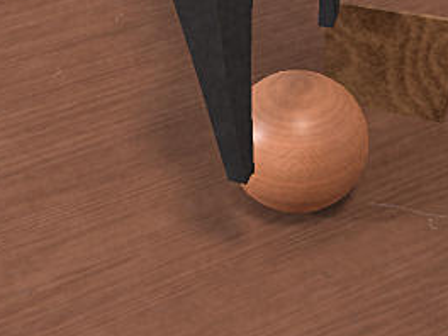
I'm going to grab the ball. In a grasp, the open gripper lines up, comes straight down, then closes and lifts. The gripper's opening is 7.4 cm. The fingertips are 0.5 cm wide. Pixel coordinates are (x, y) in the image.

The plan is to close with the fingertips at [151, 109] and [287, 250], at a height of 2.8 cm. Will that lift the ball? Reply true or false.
false
